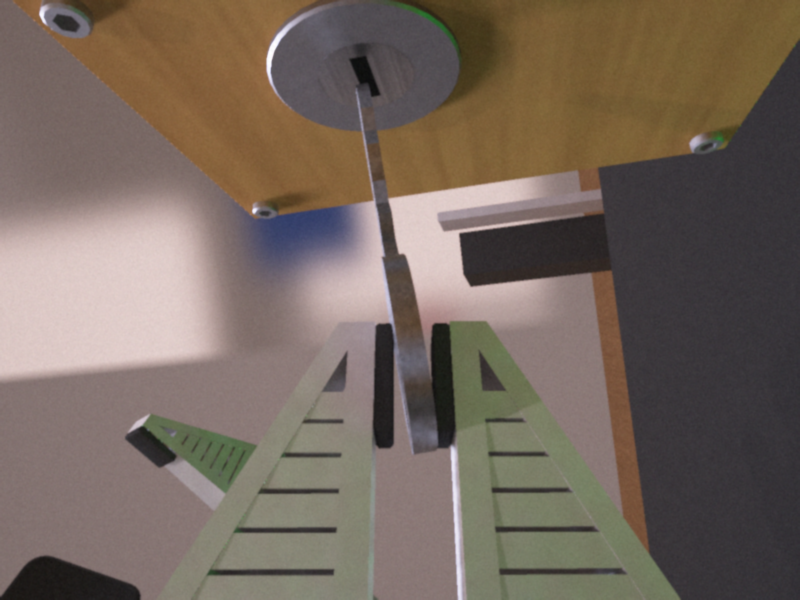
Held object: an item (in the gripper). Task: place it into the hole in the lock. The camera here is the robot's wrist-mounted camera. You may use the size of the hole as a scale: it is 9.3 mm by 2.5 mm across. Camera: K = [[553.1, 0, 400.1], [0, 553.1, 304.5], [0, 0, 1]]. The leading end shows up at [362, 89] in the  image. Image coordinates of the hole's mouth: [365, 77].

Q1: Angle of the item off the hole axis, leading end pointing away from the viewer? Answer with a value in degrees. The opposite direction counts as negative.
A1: 1
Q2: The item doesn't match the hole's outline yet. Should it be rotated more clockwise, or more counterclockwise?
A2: It should be rotated more counterclockwise.
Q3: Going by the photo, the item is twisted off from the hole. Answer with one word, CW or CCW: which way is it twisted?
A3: CW
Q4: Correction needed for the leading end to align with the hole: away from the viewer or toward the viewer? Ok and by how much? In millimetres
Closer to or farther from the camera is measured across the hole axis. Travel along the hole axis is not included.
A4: Away, 1.9 mm
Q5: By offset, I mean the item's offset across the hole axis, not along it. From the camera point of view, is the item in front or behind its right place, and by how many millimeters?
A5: In front, 1.9 mm
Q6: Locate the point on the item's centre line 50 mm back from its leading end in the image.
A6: [422, 437]
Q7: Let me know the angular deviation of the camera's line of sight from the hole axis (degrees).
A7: 52 degrees
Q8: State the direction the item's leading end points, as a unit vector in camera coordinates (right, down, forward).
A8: [-0.16, -0.94, 0.29]
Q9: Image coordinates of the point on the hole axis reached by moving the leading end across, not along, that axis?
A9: [366, 97]
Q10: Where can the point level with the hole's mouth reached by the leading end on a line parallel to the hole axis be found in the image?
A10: [361, 69]
